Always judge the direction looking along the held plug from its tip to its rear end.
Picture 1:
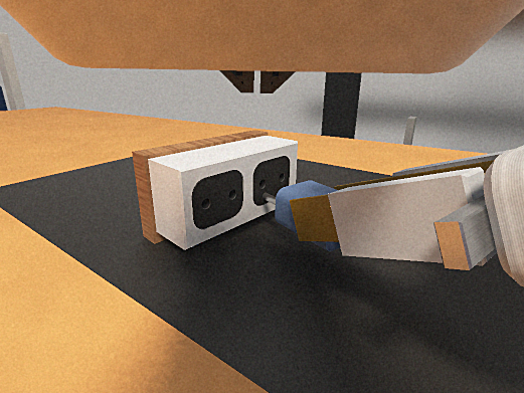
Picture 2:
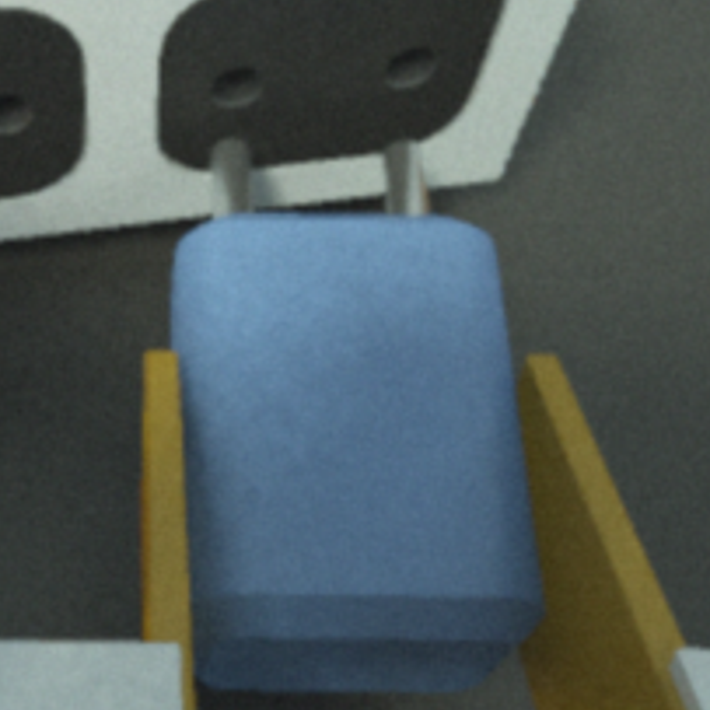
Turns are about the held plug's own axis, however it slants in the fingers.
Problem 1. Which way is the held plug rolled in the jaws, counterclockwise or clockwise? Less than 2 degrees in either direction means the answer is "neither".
neither
